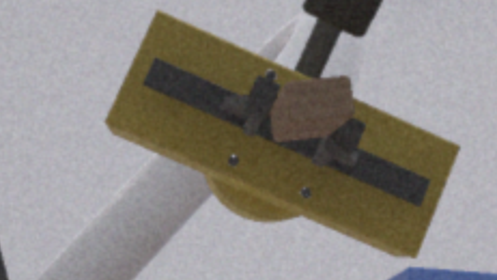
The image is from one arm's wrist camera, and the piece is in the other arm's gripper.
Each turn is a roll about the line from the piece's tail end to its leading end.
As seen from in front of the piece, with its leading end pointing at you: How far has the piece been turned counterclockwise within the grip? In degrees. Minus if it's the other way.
31
